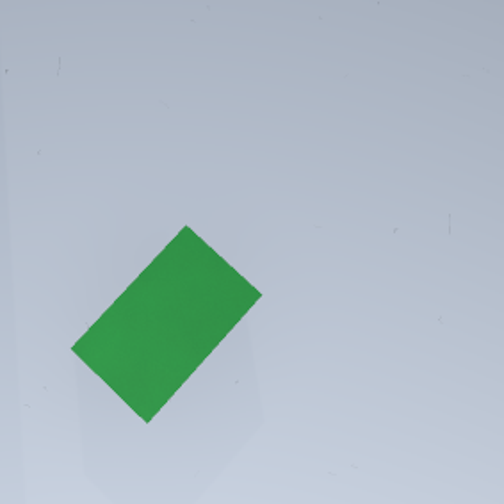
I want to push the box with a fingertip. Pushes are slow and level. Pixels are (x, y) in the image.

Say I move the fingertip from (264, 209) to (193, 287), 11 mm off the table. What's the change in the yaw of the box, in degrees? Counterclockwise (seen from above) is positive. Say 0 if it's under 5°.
0
